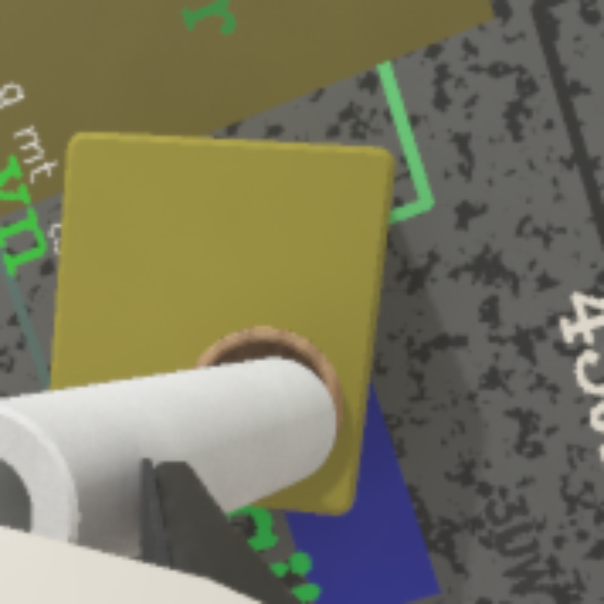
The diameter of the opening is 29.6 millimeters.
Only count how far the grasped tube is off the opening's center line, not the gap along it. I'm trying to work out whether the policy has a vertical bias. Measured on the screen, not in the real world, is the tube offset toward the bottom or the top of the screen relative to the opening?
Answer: Bottom

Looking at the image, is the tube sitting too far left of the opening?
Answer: No

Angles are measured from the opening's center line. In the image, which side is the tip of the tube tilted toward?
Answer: Right
